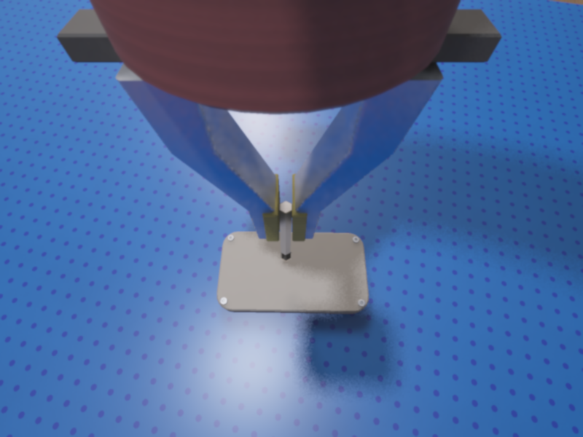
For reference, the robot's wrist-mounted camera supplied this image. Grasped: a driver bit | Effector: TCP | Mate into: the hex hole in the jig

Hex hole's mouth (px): [286, 255]
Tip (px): [285, 250]
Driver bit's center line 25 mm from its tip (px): [285, 234]
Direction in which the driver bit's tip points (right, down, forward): [-0.02, 0.42, 0.91]
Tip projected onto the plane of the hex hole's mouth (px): [286, 261]

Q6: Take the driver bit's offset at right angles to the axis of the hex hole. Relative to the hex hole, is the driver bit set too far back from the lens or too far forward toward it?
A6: Too far forward toward the lens, 4 mm.

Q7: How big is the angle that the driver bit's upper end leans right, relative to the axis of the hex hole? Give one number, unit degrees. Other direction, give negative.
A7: 1
